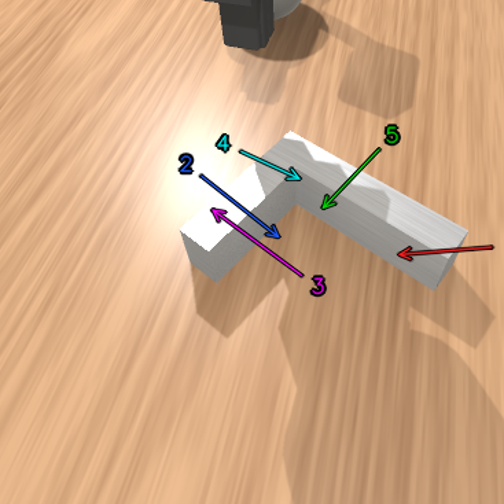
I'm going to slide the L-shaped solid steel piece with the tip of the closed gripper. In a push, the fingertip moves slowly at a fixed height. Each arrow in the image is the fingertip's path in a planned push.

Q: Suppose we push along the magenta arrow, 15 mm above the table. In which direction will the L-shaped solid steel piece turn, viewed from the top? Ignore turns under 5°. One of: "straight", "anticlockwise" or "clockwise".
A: clockwise

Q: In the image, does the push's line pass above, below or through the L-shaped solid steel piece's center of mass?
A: Below it

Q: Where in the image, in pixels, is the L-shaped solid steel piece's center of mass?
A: (314, 210)
